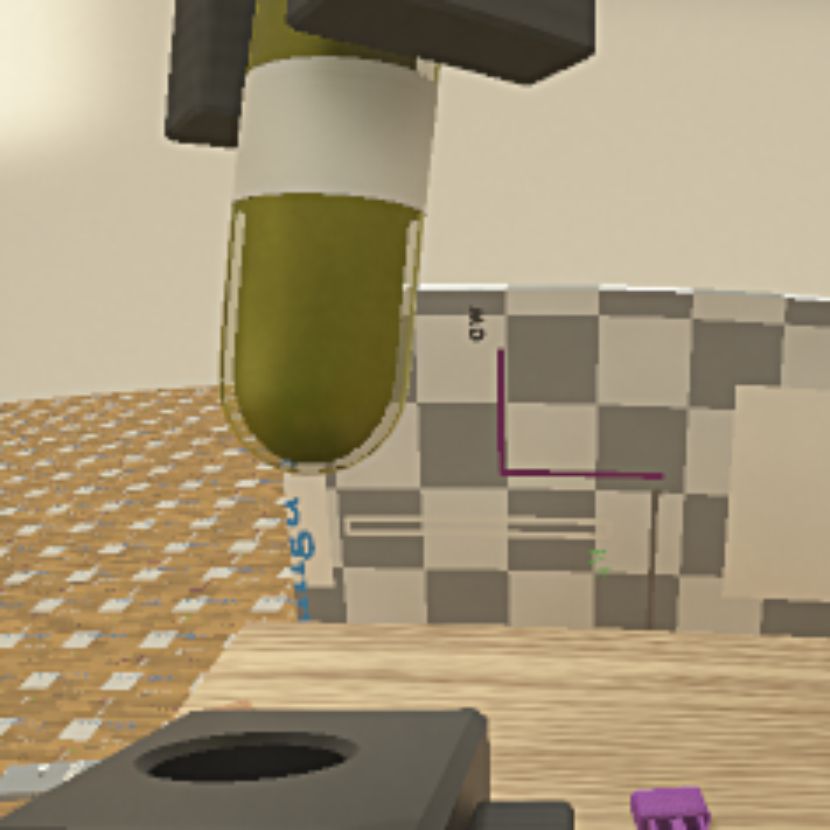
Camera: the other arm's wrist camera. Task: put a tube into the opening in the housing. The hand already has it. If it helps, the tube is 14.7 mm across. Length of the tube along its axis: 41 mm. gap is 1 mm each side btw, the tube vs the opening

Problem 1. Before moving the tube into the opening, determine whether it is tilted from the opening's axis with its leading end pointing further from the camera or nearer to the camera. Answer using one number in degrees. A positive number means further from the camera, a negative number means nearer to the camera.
7
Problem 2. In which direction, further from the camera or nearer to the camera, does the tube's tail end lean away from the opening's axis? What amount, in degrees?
7° nearer
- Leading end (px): (307, 473)
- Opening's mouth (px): (246, 754)
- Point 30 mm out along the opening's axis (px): (234, 380)
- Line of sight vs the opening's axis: 78°
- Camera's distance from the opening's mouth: 8.8 cm
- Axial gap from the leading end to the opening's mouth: 22 mm
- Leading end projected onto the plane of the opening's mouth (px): (317, 756)
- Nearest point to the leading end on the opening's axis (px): (234, 477)
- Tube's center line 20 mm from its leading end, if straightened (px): (310, 223)
